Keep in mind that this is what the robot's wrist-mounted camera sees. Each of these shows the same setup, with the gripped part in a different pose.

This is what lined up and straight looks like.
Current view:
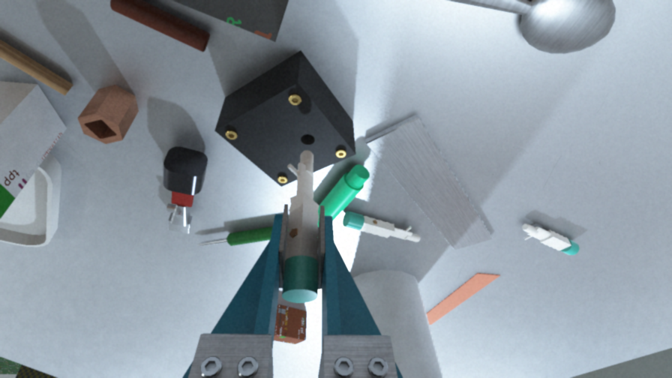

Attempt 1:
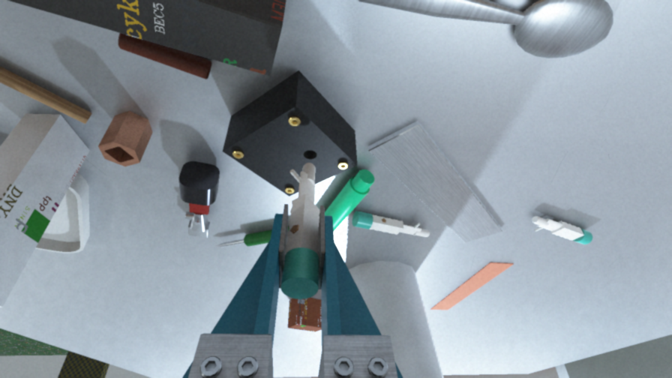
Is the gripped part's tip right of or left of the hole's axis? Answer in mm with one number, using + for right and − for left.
-0.3
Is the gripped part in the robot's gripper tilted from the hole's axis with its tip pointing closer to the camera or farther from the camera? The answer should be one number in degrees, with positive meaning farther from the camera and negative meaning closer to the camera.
14
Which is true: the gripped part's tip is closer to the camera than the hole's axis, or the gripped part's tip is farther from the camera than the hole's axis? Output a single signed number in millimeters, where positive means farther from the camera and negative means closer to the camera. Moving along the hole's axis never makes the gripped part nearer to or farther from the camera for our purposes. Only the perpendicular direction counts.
-2.8
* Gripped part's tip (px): [309, 166]

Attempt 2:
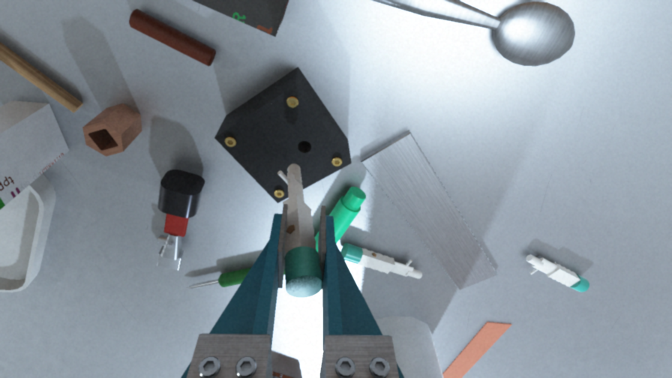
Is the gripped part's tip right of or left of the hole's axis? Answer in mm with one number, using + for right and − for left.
-4.2
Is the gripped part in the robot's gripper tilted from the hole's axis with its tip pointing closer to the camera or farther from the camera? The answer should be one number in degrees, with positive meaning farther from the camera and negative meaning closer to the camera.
-1
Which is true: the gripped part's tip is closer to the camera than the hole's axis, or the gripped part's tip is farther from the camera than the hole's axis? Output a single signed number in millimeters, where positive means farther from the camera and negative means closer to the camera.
5.6
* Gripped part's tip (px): [293, 167]

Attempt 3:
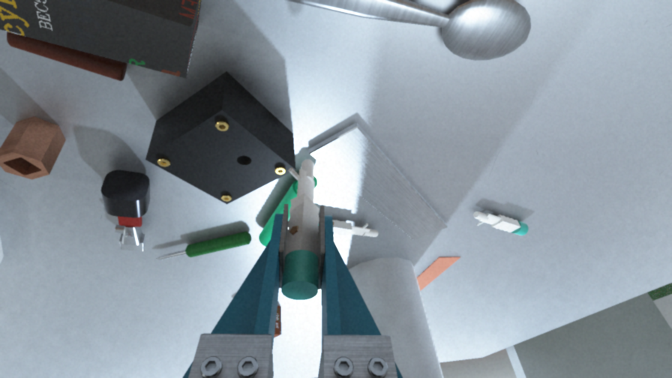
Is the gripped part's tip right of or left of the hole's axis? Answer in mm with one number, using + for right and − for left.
29.8
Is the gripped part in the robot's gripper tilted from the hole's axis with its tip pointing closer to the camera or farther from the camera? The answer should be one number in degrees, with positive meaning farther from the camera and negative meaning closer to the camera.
11
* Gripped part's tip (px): [308, 163]

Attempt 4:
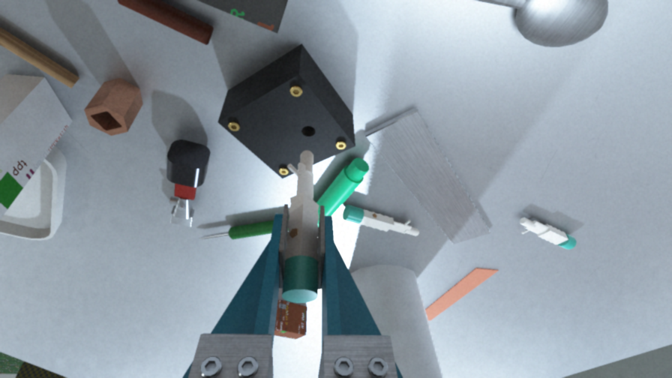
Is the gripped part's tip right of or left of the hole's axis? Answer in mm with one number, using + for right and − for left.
-0.1
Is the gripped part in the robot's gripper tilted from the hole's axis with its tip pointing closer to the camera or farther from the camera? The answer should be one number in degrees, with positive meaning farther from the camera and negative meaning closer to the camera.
0
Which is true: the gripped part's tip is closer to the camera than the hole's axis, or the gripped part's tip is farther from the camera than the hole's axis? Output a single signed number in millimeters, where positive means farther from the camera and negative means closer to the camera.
0.0
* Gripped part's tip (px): [307, 154]

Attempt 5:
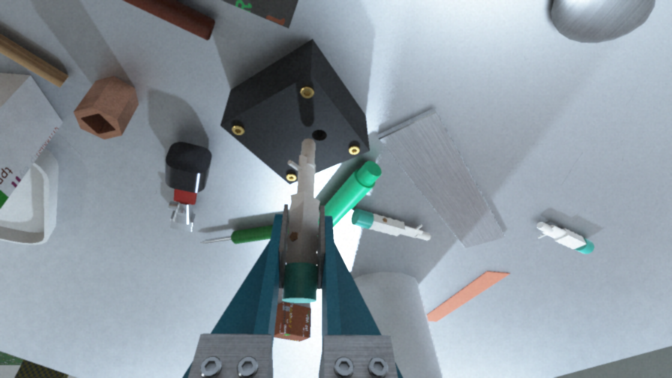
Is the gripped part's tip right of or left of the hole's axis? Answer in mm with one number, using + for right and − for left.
-4.6
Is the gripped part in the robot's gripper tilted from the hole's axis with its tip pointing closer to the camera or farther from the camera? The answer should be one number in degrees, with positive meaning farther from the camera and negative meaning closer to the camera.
-11
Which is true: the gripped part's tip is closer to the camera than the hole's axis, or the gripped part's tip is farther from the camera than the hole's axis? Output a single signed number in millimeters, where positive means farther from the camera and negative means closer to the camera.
0.0
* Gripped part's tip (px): [308, 141]

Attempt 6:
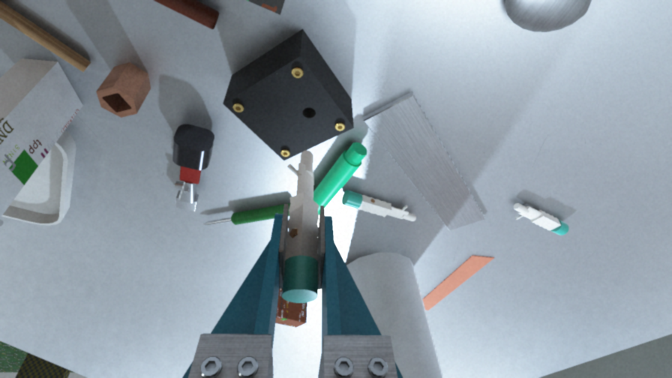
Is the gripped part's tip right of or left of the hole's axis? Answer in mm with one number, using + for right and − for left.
0.0
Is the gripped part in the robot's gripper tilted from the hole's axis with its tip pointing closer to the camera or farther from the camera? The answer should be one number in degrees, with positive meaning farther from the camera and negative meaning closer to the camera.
0
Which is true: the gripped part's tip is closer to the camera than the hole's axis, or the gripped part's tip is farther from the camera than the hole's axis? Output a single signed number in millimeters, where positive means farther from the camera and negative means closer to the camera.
0.3
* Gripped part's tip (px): [307, 154]
